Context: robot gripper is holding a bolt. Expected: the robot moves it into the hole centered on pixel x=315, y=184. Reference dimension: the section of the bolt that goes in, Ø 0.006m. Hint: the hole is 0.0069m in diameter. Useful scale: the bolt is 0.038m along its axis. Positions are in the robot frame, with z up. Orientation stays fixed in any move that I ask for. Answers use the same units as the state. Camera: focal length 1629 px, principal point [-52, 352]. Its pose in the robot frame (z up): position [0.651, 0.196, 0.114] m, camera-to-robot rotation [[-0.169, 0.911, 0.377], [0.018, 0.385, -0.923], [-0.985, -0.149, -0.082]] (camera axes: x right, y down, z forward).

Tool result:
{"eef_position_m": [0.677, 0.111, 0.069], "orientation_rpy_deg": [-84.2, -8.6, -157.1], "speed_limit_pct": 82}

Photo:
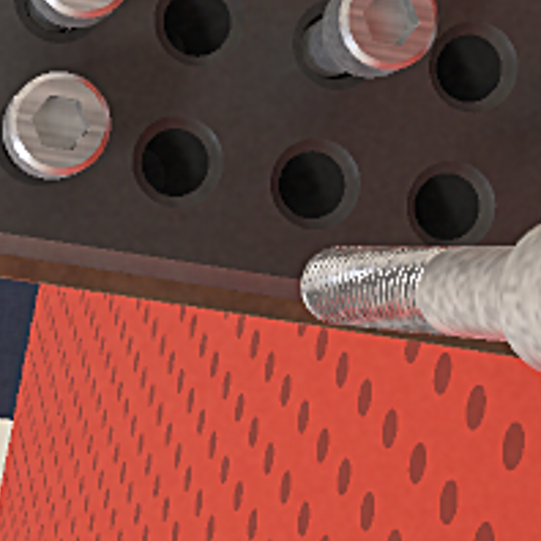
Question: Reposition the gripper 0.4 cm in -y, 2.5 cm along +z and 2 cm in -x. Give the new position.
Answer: [0.657, 0.107, 0.094]
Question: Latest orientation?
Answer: [-84.2, -8.6, -157.1]
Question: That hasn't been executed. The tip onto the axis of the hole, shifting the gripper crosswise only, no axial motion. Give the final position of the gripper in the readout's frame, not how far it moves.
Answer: [0.666, 0.107, 0.060]
